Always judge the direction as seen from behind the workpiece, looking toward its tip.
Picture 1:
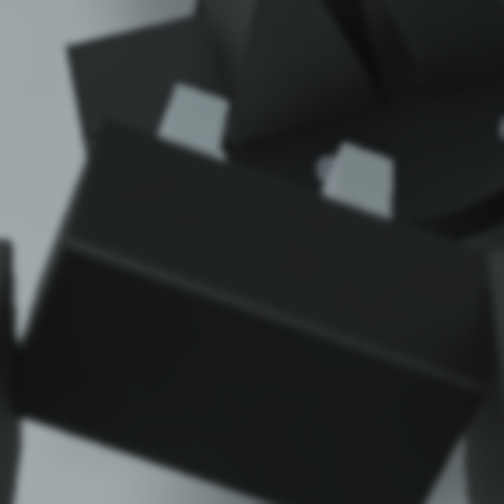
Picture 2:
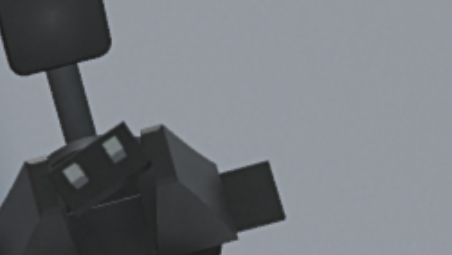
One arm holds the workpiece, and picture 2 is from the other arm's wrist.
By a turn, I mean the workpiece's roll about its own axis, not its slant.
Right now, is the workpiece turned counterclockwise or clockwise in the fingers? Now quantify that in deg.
Clockwise, 19°
